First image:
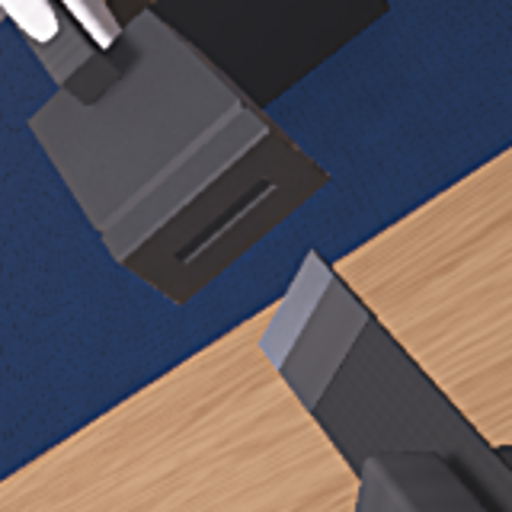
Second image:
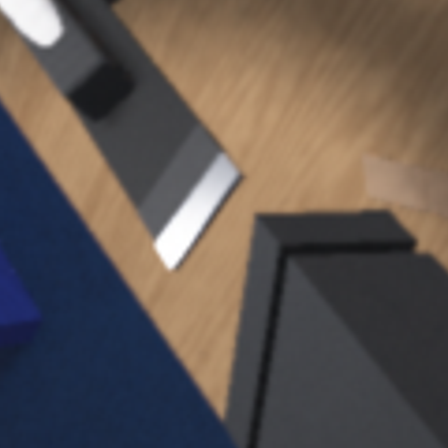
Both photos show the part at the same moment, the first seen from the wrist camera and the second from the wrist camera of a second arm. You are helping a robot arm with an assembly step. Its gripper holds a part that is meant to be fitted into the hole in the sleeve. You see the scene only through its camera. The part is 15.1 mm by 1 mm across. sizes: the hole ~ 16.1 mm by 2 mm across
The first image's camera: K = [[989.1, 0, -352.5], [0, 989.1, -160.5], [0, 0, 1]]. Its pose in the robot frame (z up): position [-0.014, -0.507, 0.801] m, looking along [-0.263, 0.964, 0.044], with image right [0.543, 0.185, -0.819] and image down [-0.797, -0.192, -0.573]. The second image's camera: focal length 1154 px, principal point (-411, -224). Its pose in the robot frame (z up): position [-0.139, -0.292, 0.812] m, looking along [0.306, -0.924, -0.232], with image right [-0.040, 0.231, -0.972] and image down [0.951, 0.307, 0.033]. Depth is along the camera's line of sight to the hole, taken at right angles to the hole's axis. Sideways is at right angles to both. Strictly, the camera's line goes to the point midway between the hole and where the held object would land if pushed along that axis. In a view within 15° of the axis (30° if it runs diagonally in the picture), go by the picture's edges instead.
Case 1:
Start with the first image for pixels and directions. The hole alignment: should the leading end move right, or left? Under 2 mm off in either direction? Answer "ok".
ok
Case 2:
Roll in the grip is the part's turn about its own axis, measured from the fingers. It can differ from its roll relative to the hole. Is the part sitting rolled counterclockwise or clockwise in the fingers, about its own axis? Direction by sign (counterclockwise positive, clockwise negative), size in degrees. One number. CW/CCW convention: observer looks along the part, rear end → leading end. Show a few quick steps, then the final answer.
Across its leading end, its midline runs from (261, 344) to (314, 250)
Square in the fingers, that would run from (278, 345) to (296, 249)
So it's rolled about 17° clockwise
Answer: -17
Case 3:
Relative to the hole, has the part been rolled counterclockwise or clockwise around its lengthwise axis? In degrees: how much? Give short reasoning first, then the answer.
Across its leading end, its midline runs from (261, 344) to (314, 250)
Matched to the hole, that would run from (240, 336) to (336, 259)
So it's rolled about 25° counterclockwise
Answer: 25° counterclockwise
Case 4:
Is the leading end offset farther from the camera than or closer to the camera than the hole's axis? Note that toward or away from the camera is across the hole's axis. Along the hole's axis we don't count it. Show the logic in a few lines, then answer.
The first image: leading end at (287, 298), hole at (223, 221)
The second image: leading end at (207, 222), hole at (300, 317)
Let g be the gap along the axis, d the offset away from the first image's camera, and s the offset to the right in the first image
s ≈ 0.0 mm
In the first image it looks 10.3 mm out along the axis: 0.75 g + 0.66 d = 10.3
In the second image it looks 12.5 mm out along the axis: 0.76 g - 0.27 d - 0.58 s = 12.5
Solving: g = 15.7 mm, d = -2.2 mm
Answer: Closer
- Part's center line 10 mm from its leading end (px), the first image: (343, 367)
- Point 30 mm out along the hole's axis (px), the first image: (379, 410)
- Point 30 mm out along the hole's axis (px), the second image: (169, 146)
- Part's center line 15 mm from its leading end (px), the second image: (153, 145)
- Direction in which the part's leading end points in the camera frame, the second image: [-0.03, 0.32, -0.95]
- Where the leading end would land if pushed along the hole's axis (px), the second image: (280, 320)
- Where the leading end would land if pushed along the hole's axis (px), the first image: (216, 212)
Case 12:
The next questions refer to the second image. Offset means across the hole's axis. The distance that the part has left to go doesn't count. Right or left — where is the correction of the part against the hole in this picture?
Right
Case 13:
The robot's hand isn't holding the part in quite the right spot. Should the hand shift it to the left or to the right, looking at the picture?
It should shift it to the right.
